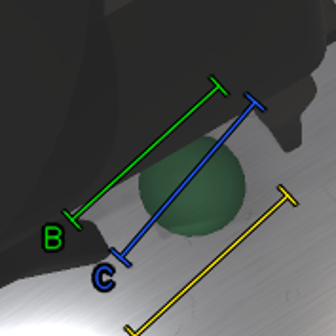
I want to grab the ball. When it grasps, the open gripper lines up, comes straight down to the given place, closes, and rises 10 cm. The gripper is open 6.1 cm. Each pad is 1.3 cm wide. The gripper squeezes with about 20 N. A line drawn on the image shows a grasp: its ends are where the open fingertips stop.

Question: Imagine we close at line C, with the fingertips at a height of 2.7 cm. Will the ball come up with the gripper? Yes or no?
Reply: No
